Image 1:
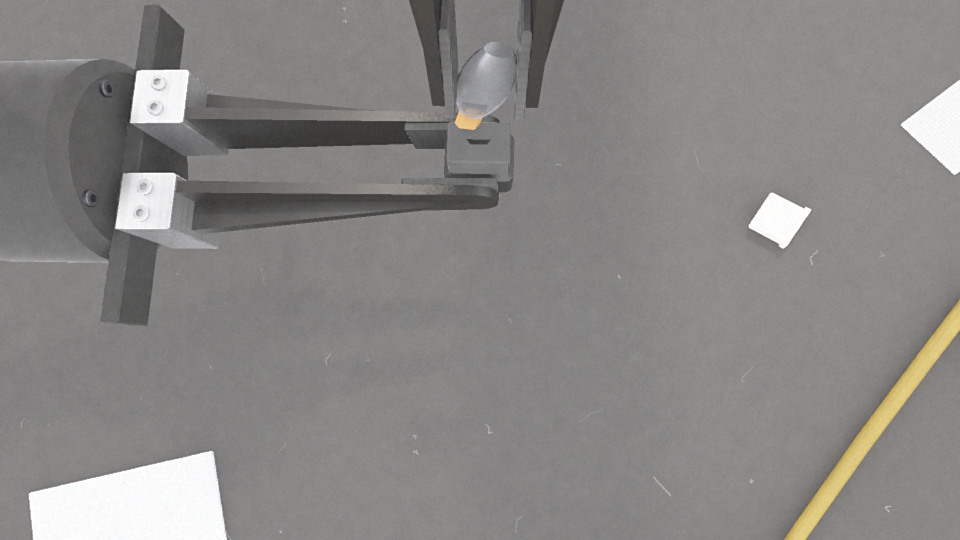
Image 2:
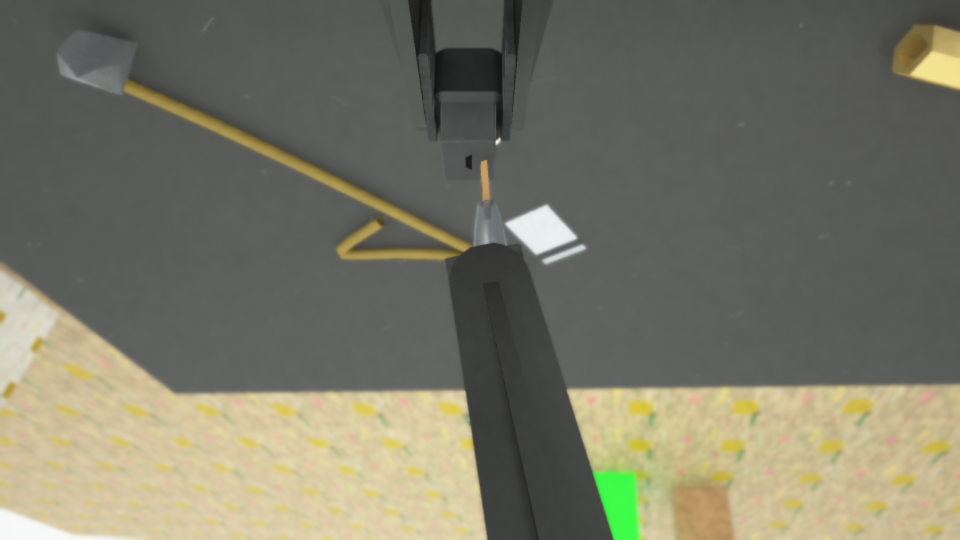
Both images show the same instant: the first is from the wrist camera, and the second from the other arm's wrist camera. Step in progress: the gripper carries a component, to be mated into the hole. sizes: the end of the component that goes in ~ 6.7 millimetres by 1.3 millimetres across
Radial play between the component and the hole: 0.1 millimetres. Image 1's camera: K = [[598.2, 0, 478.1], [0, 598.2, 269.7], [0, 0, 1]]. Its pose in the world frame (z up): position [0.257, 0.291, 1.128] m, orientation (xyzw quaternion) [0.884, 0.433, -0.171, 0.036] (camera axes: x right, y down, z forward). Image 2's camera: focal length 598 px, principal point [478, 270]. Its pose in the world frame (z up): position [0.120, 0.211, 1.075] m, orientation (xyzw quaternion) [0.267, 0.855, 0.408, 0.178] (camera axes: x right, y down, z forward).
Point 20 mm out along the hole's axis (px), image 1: [477, 110]
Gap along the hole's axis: 2.3 mm
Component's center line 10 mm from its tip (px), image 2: [487, 209]
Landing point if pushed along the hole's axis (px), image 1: [466, 130]
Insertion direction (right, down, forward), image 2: [0.00, -0.95, 0.32]
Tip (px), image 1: [466, 126]
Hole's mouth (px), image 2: [468, 162]
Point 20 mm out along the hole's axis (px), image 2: [468, 245]
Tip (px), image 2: [483, 164]

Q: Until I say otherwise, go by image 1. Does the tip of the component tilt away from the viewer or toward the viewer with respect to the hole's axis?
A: Toward

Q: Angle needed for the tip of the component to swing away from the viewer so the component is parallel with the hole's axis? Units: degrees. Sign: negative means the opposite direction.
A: 3
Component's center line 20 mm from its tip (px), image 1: [482, 89]
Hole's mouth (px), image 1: [478, 141]
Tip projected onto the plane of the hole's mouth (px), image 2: [483, 154]

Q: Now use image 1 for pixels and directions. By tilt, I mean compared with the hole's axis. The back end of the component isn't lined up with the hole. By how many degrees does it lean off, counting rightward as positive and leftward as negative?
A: +14°

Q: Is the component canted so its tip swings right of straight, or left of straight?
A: Left

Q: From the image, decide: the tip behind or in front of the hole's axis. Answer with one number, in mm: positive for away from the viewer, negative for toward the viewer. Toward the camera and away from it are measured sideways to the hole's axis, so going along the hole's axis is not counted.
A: 3.6

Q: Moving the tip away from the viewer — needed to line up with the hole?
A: No

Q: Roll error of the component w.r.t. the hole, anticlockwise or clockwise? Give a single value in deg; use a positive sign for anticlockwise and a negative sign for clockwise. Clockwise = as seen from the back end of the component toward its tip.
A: 0

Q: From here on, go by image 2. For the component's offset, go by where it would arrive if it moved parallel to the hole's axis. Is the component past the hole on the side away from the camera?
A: No
